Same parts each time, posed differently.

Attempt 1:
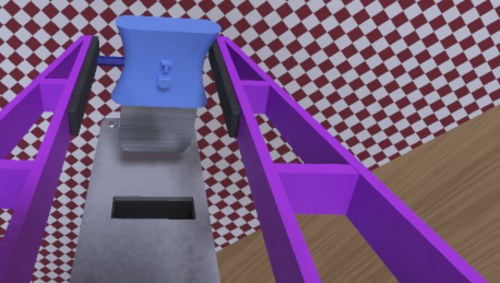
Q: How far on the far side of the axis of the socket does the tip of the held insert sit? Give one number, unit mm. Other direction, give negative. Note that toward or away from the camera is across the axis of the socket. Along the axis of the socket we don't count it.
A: 11.4
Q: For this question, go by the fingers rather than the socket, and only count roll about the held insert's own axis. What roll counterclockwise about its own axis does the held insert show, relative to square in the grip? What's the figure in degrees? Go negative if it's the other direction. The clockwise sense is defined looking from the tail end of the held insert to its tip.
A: 5
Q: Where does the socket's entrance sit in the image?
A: [153, 207]
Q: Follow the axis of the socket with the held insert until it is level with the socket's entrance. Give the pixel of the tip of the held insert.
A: [153, 182]

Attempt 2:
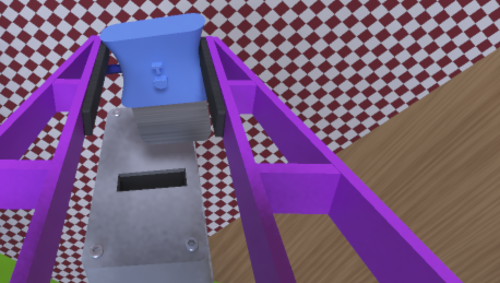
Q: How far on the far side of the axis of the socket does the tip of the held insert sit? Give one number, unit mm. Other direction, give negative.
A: -6.9
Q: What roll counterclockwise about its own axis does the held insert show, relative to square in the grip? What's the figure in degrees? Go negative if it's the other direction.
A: -4
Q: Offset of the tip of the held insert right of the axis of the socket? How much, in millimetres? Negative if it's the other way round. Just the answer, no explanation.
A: 13.5
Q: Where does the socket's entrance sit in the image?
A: [151, 179]
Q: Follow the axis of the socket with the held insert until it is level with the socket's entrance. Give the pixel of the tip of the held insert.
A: [184, 187]

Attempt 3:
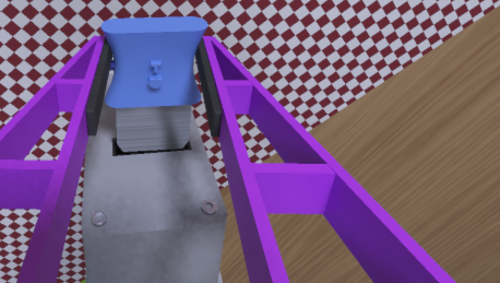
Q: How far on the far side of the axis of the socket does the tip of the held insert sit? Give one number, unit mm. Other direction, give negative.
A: -3.2
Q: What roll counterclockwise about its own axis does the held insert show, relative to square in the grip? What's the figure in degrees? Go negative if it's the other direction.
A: 6
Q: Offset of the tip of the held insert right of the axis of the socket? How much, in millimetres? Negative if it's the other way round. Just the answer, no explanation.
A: 0.4
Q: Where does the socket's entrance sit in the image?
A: [151, 143]
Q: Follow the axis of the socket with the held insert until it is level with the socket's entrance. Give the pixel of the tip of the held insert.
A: [152, 149]

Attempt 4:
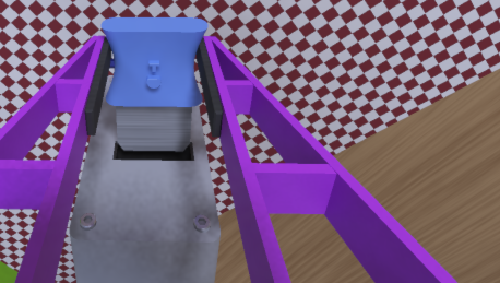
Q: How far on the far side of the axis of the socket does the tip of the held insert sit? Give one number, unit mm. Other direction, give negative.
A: 0.0
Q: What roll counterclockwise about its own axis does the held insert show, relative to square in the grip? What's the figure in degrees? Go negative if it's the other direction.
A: 0
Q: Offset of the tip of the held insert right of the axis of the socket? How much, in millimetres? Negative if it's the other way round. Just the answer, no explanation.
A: 0.0
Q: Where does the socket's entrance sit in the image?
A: [153, 150]
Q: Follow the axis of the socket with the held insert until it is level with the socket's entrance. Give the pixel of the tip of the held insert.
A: [153, 150]

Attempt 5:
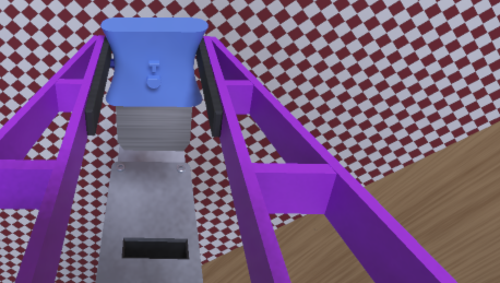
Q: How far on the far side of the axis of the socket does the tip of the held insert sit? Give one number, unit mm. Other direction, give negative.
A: -2.4
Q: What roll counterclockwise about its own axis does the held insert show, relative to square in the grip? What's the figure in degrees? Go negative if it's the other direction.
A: 0
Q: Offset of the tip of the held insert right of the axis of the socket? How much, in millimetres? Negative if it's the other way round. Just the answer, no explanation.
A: -1.1
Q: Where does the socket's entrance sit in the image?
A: [155, 248]
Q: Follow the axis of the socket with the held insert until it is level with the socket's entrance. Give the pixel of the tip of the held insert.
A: [153, 253]

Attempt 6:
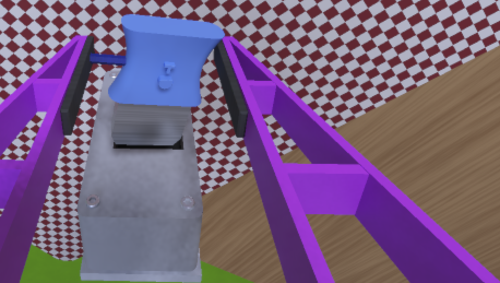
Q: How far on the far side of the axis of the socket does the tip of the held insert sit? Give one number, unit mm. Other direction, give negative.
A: -14.3
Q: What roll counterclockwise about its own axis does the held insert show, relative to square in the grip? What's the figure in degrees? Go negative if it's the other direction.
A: 10
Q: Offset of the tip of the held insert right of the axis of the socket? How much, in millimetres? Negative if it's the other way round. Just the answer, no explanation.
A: -2.0
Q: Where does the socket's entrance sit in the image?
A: [148, 140]
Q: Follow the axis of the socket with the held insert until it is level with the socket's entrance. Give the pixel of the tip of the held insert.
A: [144, 167]
